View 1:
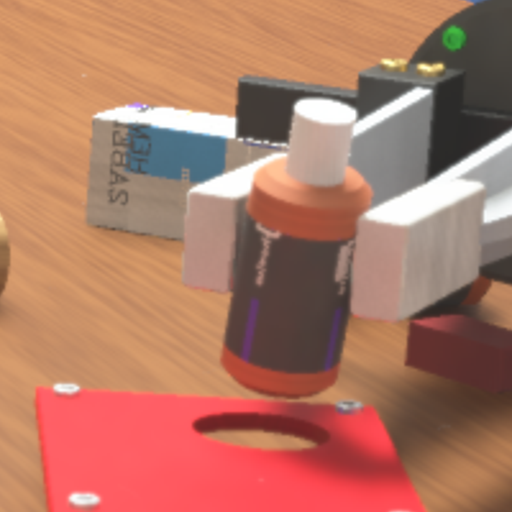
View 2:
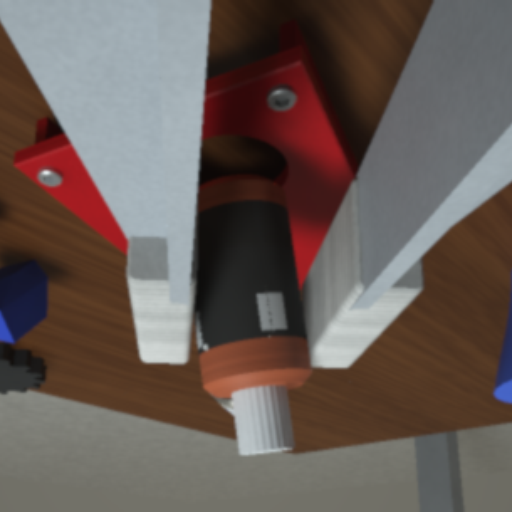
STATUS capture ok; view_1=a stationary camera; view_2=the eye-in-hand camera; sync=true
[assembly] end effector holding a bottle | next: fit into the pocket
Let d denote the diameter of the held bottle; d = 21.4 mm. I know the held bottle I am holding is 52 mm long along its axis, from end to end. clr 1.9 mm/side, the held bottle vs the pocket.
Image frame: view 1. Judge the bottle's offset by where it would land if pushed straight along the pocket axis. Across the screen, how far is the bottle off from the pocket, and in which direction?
2.0 mm to the right
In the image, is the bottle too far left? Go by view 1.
No
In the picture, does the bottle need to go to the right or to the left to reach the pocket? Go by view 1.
It needs to go to the left.
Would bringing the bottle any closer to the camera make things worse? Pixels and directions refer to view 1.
No
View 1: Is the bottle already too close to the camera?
No
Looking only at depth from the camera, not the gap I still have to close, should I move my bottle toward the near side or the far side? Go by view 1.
Toward the near side.
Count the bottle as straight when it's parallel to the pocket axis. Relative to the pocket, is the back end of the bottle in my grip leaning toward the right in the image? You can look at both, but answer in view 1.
Yes
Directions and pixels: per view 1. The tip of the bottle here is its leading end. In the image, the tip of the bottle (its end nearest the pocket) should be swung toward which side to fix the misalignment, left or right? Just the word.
right
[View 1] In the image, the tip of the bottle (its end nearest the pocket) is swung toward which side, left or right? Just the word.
left
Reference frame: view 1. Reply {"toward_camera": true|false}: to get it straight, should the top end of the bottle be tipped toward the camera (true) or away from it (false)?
{"toward_camera": false}
